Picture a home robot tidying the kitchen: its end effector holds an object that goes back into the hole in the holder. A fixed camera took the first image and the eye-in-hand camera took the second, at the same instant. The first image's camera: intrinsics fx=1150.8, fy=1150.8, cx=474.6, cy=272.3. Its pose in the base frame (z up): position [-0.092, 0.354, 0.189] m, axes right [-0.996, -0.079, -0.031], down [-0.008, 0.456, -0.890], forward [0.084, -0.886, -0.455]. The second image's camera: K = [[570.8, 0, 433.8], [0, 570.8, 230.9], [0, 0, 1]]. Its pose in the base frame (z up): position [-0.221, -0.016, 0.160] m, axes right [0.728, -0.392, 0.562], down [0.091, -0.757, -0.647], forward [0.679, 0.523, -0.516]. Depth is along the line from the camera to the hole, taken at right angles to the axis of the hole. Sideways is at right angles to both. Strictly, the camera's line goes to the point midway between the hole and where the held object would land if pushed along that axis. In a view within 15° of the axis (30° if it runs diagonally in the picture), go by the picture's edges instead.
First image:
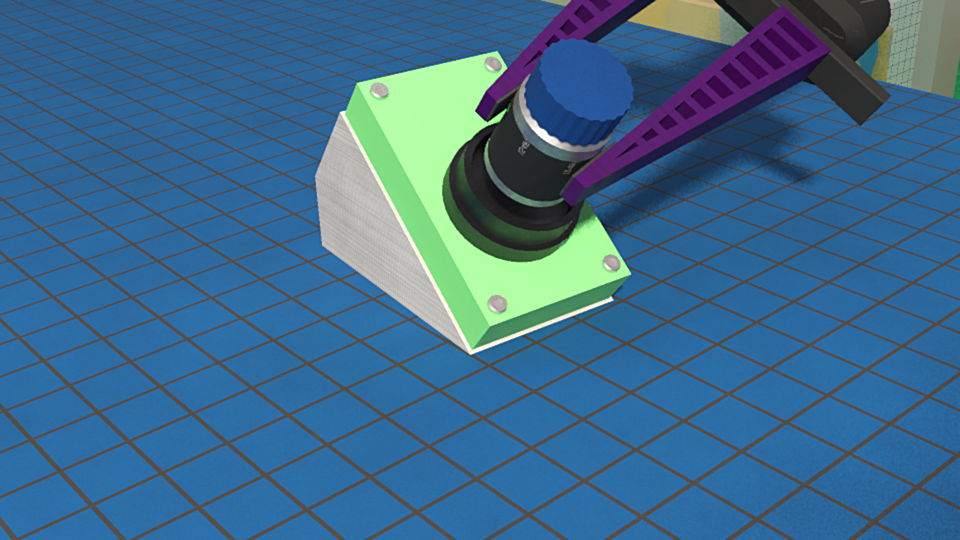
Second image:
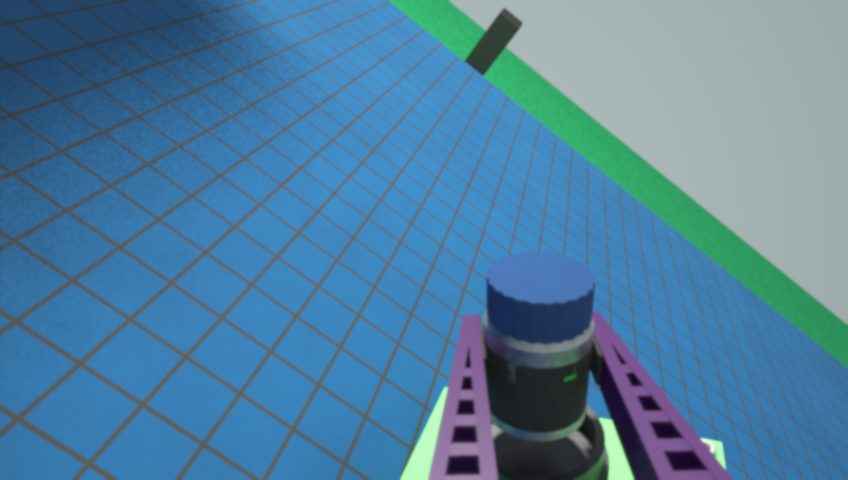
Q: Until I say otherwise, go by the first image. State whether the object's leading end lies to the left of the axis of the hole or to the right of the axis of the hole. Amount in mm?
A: left, 0.5 mm
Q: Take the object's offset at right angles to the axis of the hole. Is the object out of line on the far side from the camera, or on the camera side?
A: On the camera side, 2.2 mm.
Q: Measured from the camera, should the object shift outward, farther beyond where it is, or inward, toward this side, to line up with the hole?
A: Outward
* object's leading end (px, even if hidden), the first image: (527,168)
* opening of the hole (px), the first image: (525,174)
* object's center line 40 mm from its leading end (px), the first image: (579,91)
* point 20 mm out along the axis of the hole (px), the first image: (549,138)
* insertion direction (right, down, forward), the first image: [-0.33, 0.47, 0.82]
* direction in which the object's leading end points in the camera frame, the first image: [-0.33, 0.47, 0.82]
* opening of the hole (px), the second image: (533,427)
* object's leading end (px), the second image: (533,408)
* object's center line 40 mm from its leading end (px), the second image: (539,293)
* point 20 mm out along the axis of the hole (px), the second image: (536,374)
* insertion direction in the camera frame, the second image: [0.03, 0.91, 0.42]
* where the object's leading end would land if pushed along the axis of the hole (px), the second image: (532,422)
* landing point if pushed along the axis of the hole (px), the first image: (521,178)
